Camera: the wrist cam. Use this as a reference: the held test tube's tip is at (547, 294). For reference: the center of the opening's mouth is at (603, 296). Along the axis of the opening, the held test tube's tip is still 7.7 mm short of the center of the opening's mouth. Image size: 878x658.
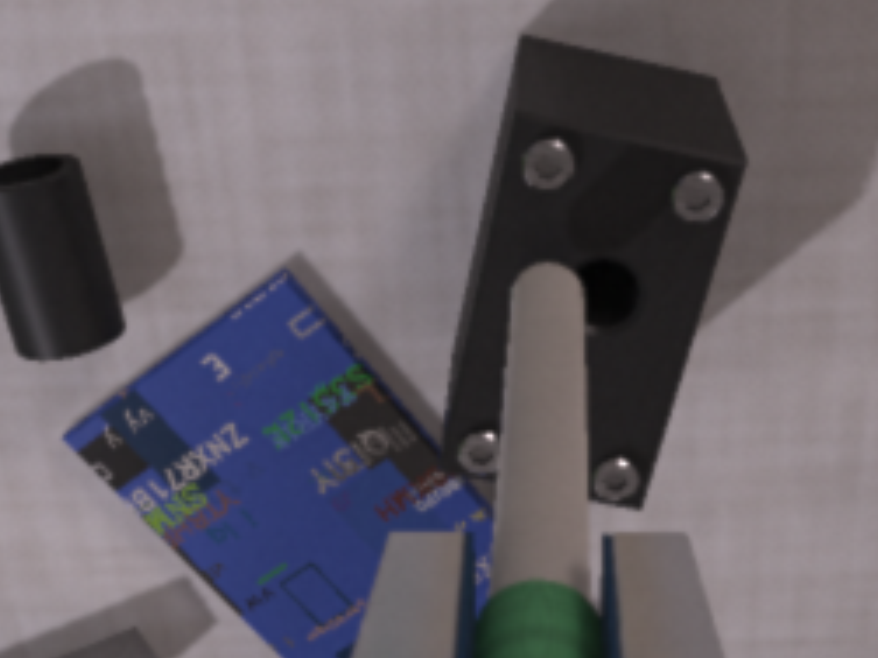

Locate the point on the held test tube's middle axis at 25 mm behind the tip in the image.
(545, 377)
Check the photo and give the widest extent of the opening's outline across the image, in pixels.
73
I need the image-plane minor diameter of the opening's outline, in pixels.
68
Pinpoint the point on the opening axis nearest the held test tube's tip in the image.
(605, 319)
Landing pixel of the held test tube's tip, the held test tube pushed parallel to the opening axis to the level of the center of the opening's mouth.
(547, 272)
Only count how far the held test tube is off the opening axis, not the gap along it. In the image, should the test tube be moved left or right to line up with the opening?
Right
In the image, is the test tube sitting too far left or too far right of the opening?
Left
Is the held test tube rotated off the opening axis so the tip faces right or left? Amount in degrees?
1° right
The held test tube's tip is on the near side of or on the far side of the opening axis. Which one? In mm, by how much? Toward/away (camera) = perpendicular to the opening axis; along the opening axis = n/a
4.0 mm to the near side
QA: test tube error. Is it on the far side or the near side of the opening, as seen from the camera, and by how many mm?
Near side, 4.0 mm
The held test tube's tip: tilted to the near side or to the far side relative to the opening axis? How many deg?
0°
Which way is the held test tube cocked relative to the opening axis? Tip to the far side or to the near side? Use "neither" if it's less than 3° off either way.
neither
